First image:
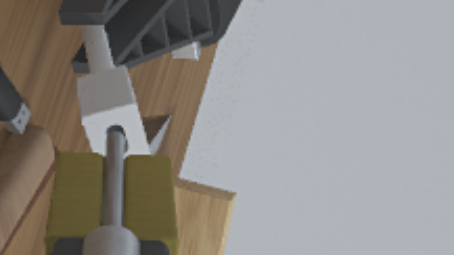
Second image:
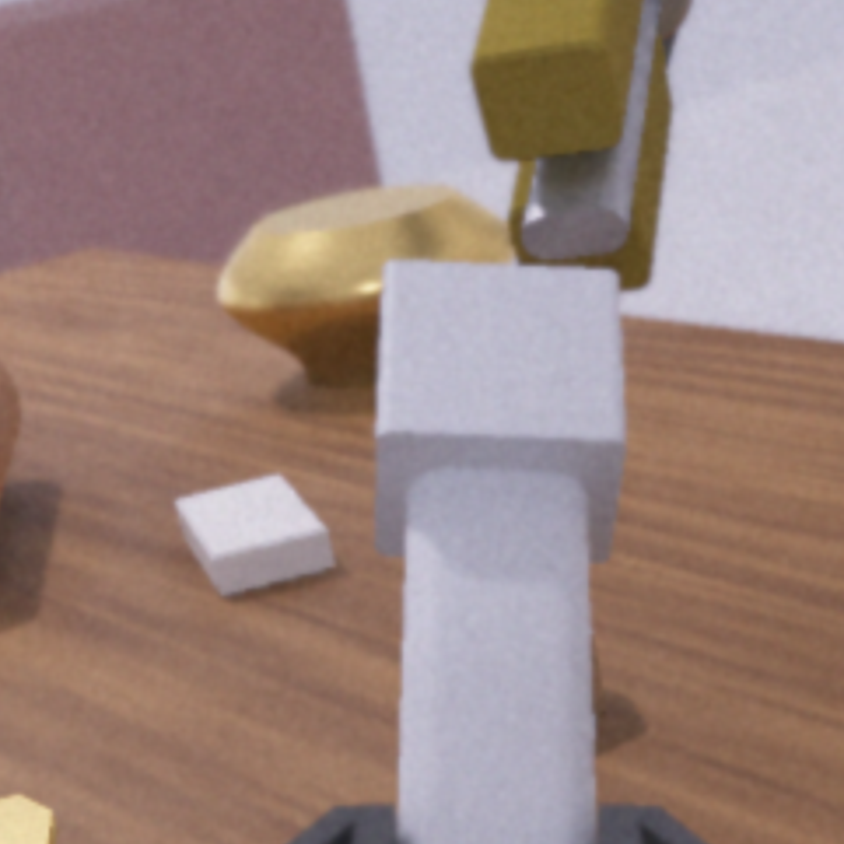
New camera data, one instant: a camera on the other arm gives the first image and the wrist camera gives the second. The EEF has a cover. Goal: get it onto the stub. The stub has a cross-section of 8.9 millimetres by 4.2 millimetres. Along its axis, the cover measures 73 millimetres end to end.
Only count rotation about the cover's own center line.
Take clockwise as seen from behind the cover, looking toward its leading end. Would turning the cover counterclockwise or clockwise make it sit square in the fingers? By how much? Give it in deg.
Counterclockwise, 3 degrees
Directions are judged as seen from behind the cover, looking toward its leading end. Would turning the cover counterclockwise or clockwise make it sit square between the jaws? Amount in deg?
Counterclockwise, 3 degrees
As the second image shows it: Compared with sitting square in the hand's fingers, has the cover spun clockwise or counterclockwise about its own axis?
Clockwise
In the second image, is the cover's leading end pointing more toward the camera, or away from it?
Away
